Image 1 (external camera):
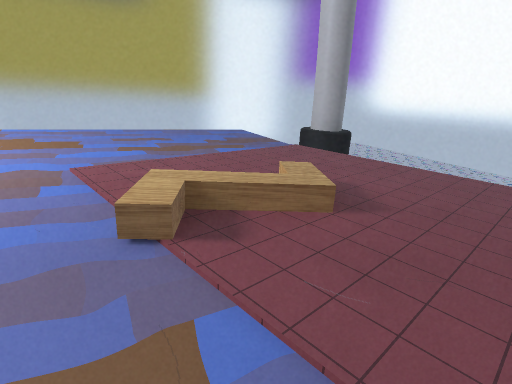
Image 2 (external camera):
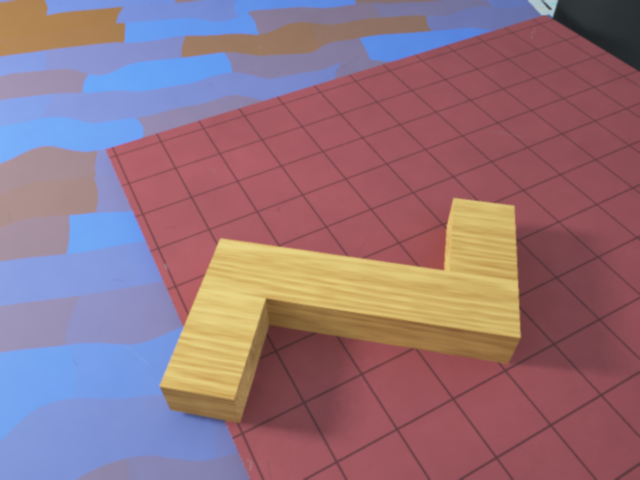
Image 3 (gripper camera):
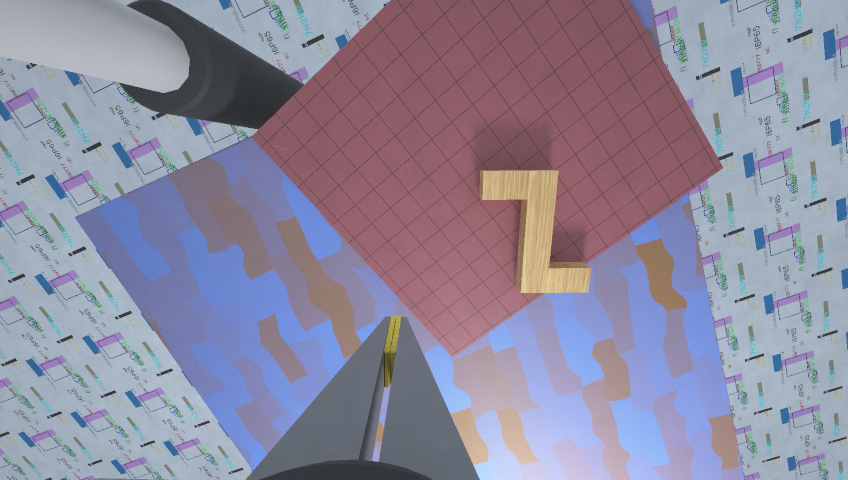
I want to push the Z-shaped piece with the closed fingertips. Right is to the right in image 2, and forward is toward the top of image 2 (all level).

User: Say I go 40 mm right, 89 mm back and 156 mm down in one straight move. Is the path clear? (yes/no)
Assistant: yes
